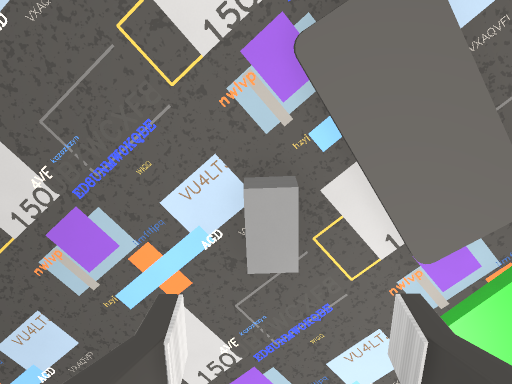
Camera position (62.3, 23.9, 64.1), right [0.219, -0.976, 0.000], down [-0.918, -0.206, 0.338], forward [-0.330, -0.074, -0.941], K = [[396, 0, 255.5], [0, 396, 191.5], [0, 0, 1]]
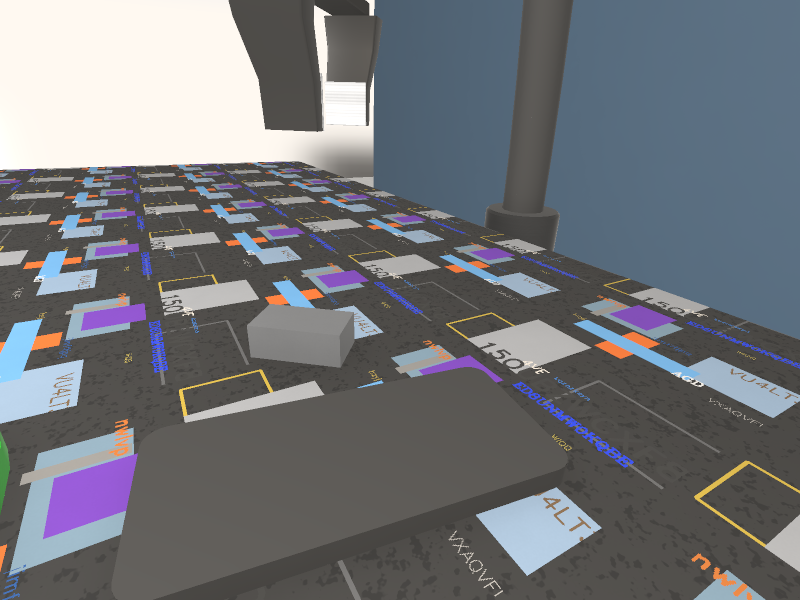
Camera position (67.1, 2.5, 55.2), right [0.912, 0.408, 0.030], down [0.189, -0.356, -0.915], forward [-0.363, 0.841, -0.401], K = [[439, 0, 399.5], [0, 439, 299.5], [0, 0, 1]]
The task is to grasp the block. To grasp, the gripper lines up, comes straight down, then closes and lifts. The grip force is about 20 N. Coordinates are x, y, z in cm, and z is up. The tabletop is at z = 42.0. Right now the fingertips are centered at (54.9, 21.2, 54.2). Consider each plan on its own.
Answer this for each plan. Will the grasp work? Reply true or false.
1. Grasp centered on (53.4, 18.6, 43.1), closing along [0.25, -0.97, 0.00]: false
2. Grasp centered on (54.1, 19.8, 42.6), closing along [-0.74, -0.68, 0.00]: false
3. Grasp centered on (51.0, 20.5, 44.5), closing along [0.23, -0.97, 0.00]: false
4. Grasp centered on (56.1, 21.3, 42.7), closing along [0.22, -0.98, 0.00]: true
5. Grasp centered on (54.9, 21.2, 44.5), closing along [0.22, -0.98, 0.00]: false
